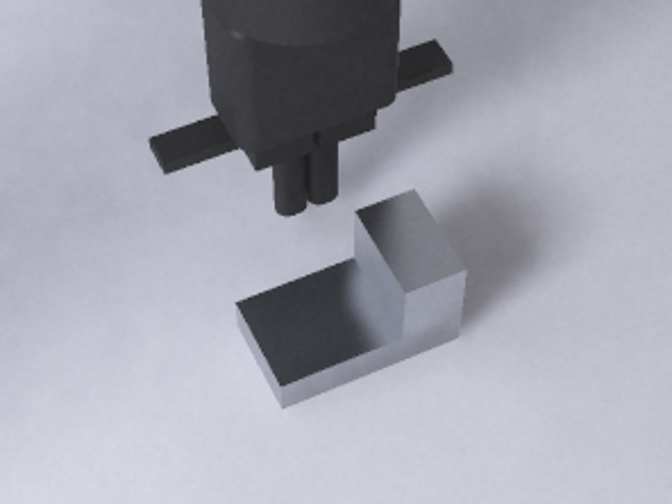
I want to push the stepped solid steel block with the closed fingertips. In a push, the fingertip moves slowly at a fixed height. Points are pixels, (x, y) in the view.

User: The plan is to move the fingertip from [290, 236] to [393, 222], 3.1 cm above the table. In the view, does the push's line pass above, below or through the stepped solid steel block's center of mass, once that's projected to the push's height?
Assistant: Above it

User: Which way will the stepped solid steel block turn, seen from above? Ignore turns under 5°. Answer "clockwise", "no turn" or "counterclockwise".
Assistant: clockwise
